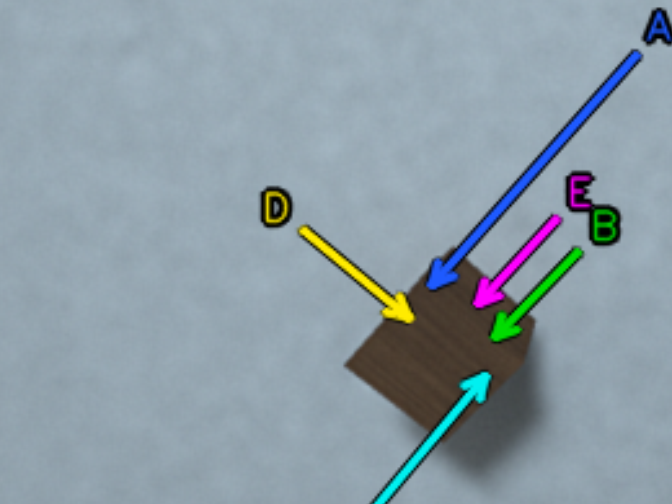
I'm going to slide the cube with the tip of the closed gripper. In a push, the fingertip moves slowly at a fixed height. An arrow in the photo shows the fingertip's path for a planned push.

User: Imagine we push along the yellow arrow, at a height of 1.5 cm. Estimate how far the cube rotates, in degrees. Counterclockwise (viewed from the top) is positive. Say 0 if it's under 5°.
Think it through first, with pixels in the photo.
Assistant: The push goes from [303, 230] to [408, 317].
In the photo, it goes mostly right.
The center of mass is at [448, 340]. Projected to the push's height, it's at [443, 347].
The push's line passes through the center of mass.
Pushing right, through the center of mass, slides it with almost no turn.
Answer: 0
